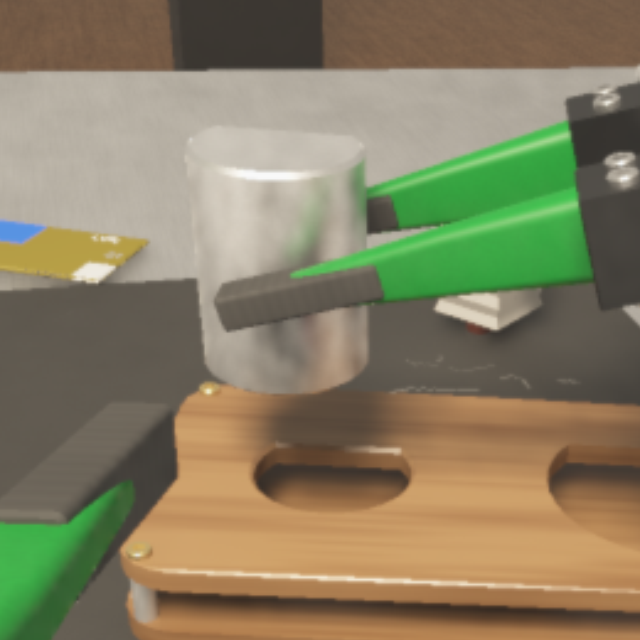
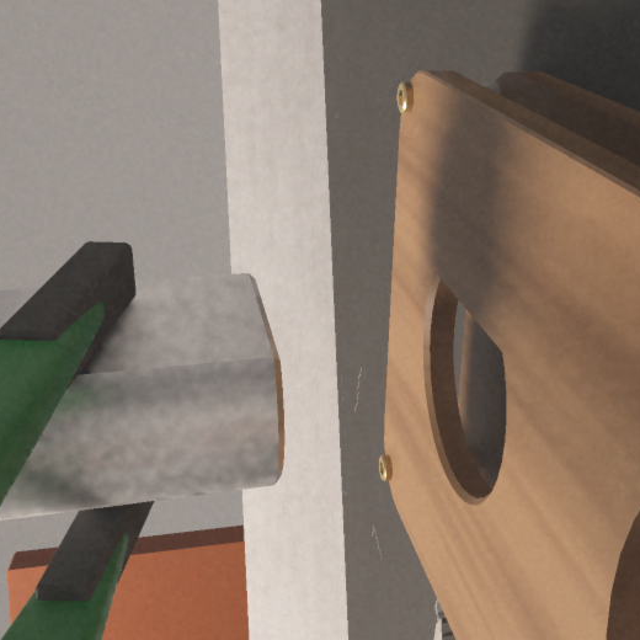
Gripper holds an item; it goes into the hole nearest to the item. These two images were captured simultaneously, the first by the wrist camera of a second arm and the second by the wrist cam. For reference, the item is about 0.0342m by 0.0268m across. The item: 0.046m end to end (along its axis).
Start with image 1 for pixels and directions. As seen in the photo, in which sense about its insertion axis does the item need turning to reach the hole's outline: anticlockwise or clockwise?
anticlockwise
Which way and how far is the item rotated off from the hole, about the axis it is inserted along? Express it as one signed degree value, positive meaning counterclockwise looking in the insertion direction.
-3°
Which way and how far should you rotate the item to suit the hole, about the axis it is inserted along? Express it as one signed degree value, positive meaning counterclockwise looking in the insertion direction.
+3°
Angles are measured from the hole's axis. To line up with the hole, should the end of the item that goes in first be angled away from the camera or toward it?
toward
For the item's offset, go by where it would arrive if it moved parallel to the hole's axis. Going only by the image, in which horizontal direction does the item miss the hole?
Leftward
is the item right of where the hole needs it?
no
